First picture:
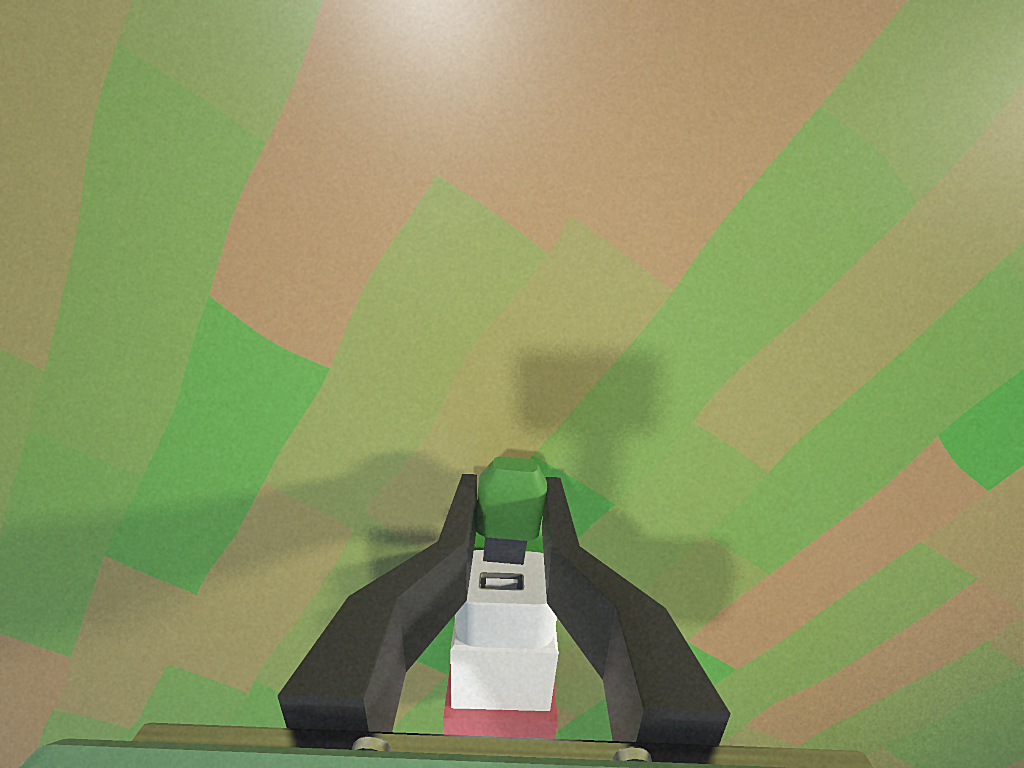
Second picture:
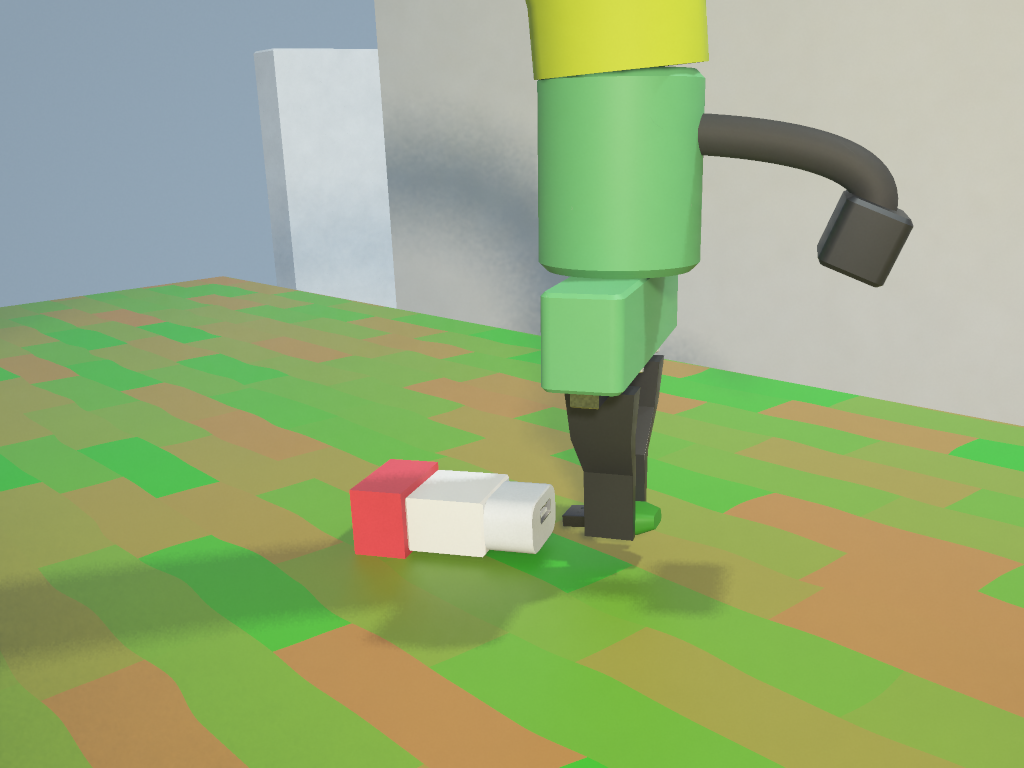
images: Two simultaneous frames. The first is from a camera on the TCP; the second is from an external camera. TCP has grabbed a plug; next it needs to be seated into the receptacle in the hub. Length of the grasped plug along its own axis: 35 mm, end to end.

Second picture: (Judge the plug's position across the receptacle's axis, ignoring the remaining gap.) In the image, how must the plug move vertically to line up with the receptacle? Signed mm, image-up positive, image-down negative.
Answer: +1 mm

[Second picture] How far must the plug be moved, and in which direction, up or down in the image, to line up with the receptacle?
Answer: 1 mm up

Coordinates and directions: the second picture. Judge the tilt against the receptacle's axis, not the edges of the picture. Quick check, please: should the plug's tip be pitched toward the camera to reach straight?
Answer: Yes

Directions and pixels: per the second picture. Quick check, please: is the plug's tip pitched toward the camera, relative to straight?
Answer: No

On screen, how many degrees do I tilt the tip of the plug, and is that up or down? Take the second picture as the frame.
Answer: 2°, up

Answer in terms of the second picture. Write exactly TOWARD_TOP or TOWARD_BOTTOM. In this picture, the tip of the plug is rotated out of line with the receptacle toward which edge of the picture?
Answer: TOWARD_BOTTOM

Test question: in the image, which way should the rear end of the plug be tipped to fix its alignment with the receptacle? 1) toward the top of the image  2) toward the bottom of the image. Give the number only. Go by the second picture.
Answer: 2
